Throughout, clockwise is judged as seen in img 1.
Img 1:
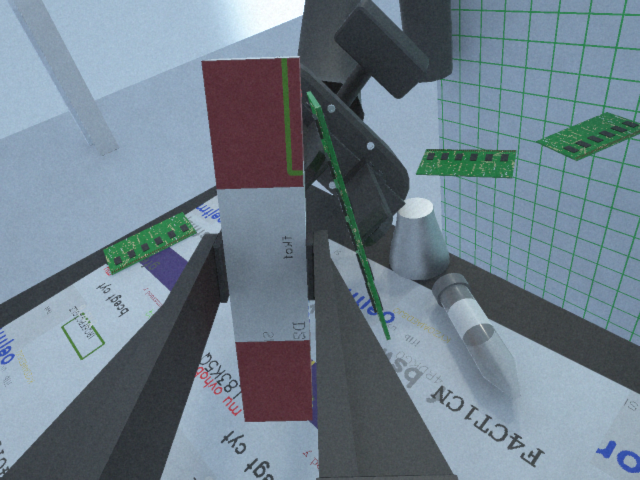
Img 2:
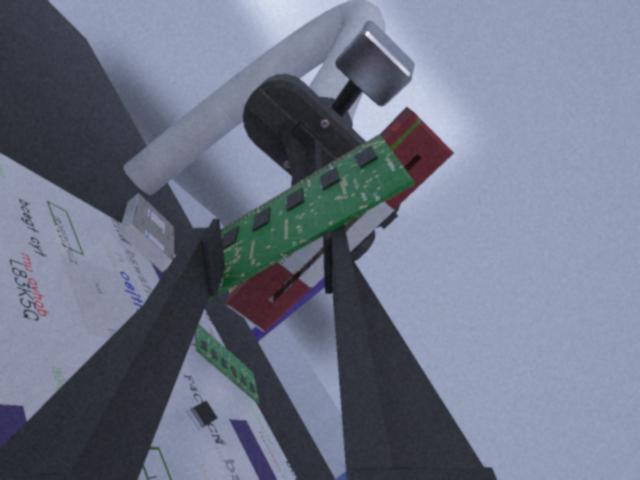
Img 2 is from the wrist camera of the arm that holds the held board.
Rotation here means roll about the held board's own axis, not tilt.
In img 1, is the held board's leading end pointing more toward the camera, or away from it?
Toward

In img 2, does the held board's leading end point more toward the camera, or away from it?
Away

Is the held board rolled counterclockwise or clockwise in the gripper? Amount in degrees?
30° clockwise
